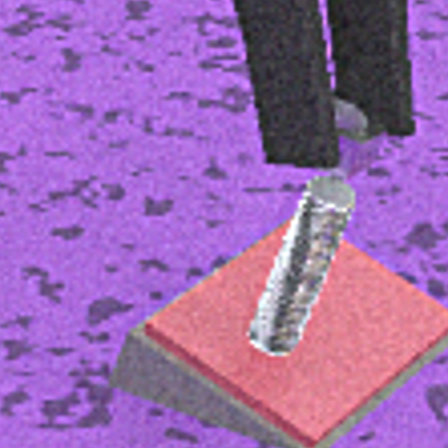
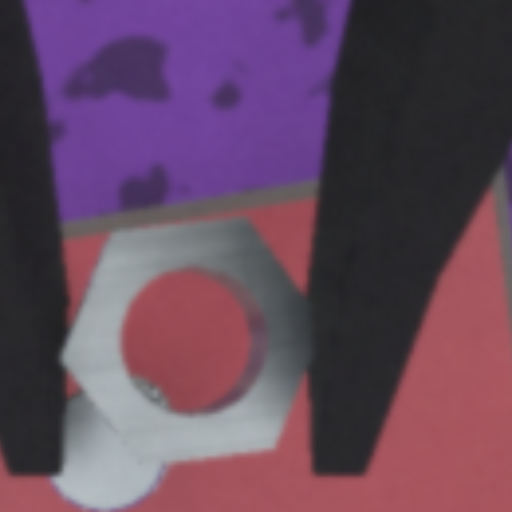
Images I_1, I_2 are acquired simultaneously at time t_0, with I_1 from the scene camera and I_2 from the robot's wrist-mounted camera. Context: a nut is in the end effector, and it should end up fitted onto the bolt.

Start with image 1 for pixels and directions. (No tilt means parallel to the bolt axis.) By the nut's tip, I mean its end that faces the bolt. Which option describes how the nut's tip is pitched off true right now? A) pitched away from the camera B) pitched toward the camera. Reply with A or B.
B

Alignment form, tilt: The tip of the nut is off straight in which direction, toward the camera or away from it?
The tip is off straight by 5° toward the camera.

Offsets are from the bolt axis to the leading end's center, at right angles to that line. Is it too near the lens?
No

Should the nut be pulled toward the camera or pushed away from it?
pulled

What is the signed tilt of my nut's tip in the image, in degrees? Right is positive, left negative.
-3°

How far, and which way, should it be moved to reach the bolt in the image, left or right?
5 mm right

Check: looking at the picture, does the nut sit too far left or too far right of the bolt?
Too far left
